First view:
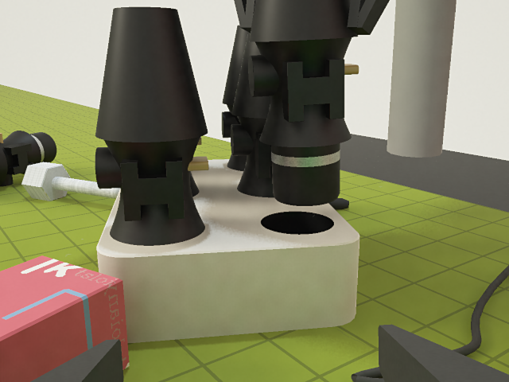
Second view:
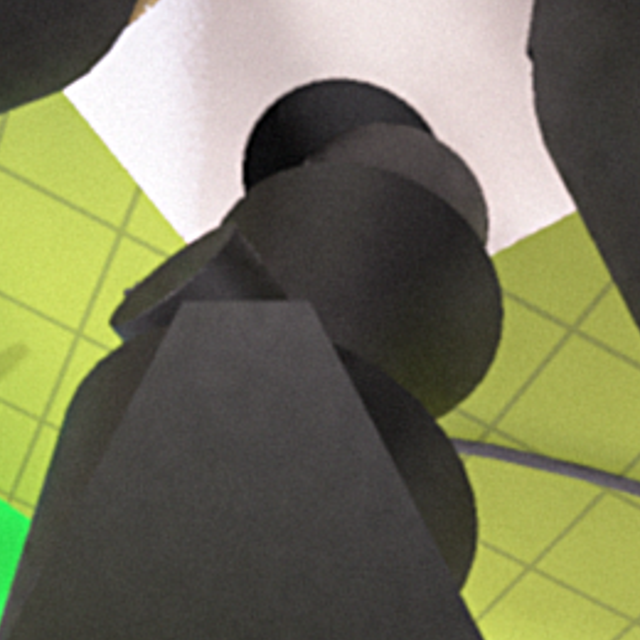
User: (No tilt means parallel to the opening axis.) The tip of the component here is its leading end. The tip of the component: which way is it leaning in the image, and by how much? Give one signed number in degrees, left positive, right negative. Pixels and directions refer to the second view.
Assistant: -3°
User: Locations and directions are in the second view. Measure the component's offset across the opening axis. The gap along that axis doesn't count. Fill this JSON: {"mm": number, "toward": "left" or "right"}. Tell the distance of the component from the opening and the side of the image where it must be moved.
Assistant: {"mm": 6.7, "toward": "left"}
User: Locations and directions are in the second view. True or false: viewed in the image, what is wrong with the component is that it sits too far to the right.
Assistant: True
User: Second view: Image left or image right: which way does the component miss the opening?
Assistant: Image right
